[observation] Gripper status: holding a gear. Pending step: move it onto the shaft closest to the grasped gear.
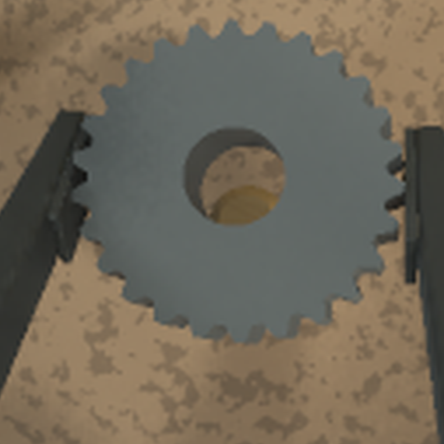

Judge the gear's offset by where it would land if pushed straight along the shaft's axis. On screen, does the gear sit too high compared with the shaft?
Yes
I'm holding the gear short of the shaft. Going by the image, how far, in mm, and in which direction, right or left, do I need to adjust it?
1.2 mm, left
